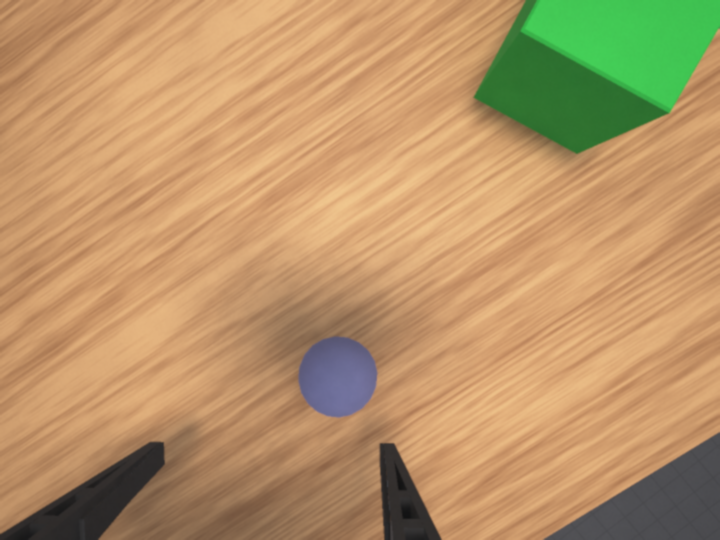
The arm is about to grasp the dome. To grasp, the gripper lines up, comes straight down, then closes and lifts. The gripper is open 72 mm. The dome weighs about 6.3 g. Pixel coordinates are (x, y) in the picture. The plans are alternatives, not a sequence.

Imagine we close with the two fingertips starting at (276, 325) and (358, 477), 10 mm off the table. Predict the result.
It slips out of the fingers as they lift.

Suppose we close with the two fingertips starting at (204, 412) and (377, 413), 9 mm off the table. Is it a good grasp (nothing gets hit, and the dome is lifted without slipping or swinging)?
No.
